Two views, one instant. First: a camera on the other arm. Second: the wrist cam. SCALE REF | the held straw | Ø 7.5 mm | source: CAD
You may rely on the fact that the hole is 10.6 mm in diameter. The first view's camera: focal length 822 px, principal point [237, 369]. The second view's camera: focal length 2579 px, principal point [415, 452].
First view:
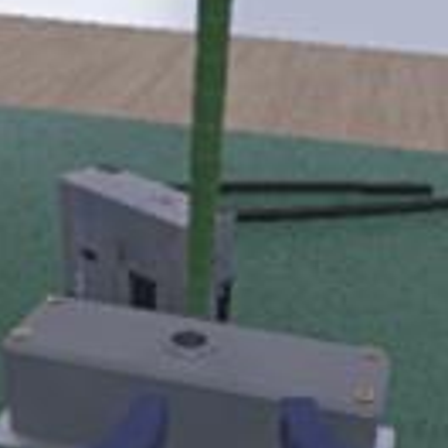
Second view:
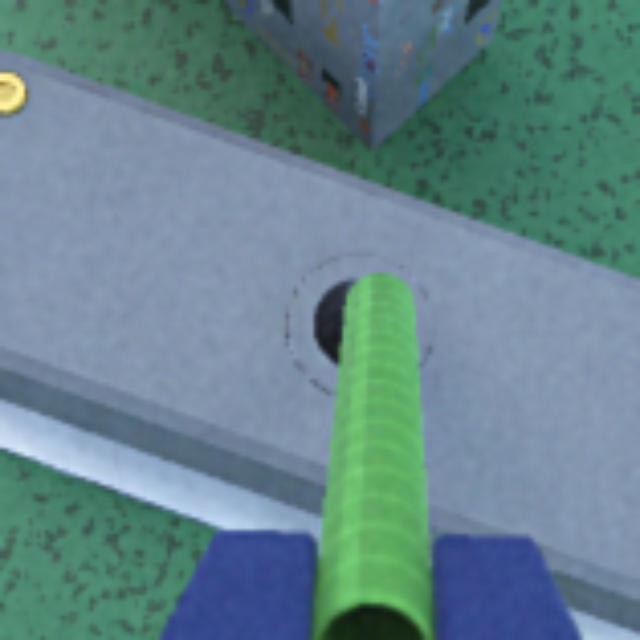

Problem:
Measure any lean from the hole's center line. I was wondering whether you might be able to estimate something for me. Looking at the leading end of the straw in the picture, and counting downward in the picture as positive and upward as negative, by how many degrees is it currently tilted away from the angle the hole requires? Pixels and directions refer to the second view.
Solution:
-20.7°
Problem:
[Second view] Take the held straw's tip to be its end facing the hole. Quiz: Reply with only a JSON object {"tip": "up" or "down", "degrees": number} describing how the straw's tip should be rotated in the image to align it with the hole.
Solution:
{"tip": "down", "degrees": 20.7}
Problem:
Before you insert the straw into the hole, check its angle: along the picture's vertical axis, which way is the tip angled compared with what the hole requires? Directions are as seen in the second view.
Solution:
Up
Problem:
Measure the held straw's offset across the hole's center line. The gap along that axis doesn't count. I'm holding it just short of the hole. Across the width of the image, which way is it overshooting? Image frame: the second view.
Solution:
To the right.
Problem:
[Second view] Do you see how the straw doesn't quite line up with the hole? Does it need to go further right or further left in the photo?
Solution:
It needs to go further left.
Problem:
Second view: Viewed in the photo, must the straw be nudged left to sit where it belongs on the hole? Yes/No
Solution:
Yes
